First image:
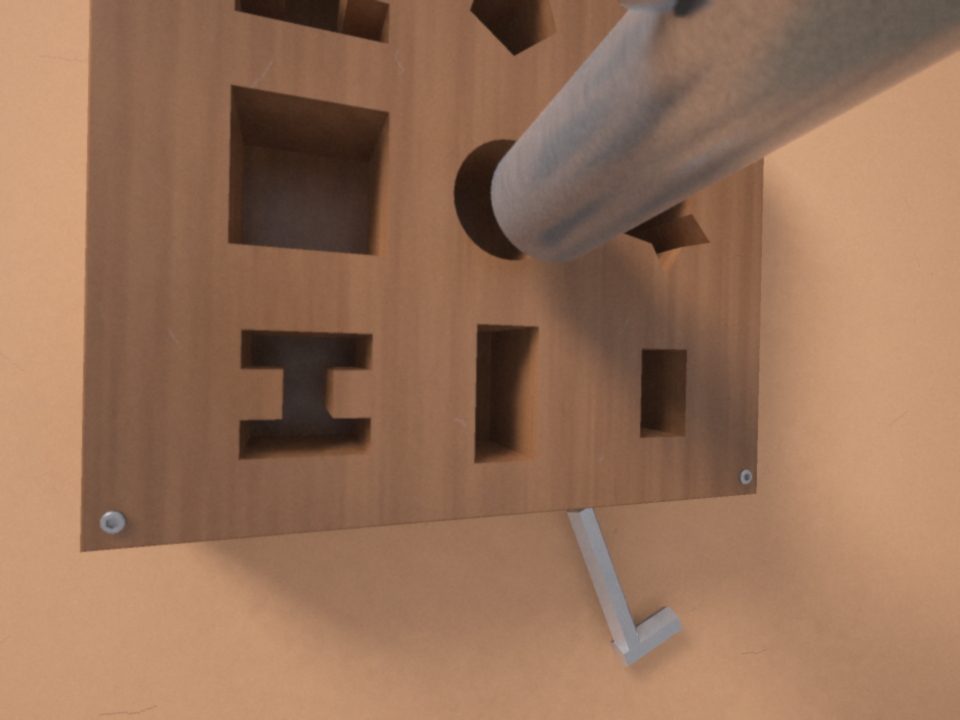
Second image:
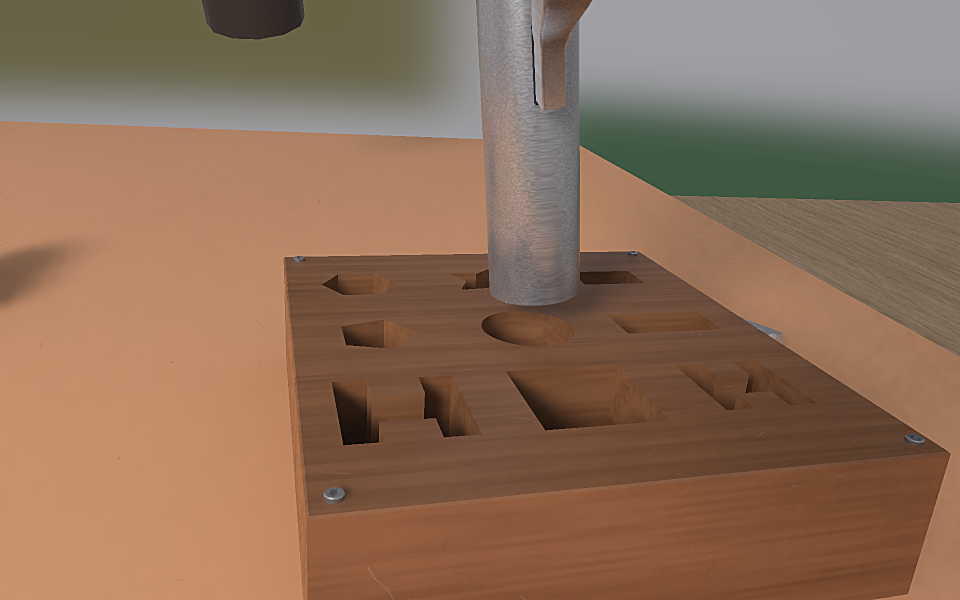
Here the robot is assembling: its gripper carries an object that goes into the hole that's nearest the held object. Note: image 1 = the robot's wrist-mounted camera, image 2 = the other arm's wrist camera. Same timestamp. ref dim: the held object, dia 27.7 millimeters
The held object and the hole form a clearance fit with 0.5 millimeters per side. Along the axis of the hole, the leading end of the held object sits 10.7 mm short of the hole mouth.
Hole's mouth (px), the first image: [511, 200]
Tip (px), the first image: [549, 202]
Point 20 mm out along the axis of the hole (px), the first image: [549, 173]
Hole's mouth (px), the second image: [527, 327]
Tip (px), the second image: [534, 289]
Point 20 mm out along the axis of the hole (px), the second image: [533, 265]
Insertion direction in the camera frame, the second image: [-0.06, 0.94, 0.34]
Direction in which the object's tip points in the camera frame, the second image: [0.05, 0.93, 0.36]
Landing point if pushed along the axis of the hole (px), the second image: [531, 321]
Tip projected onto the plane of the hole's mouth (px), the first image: [528, 214]
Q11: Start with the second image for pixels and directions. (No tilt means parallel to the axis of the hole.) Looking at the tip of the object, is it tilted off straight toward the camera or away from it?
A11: Away
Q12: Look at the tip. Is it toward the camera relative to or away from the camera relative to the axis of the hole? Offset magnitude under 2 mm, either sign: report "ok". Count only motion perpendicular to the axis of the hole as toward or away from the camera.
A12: Away
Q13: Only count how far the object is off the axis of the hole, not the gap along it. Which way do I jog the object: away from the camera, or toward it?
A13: toward
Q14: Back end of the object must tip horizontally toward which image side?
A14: Right
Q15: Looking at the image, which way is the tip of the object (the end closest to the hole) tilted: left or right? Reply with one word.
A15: right
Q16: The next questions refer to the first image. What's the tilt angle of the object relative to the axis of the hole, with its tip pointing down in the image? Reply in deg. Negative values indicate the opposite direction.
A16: 6
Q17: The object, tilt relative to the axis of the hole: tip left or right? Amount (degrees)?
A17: 1° left
